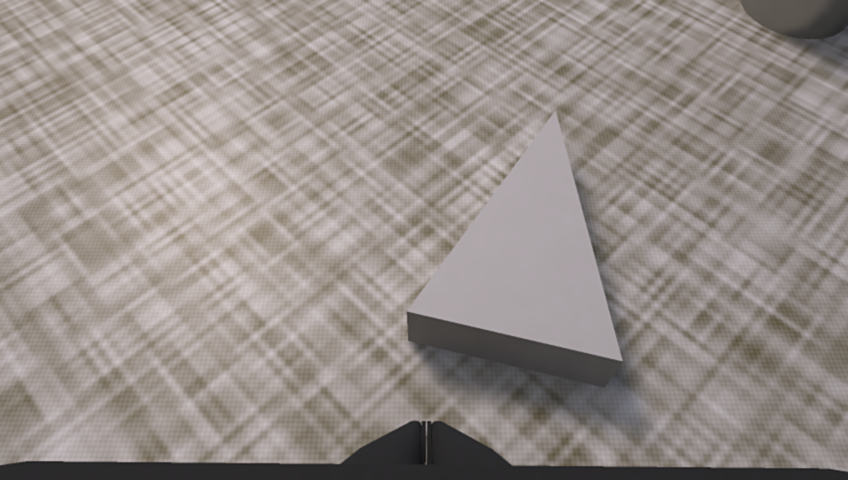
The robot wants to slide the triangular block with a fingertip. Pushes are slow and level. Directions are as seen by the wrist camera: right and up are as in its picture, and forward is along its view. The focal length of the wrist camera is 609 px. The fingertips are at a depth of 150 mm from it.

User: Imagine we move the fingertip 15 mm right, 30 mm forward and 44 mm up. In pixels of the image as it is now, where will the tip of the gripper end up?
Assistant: [477, 268]

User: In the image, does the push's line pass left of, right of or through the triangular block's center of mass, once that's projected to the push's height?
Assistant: Left of it

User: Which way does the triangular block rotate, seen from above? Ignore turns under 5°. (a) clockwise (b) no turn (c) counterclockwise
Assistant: a
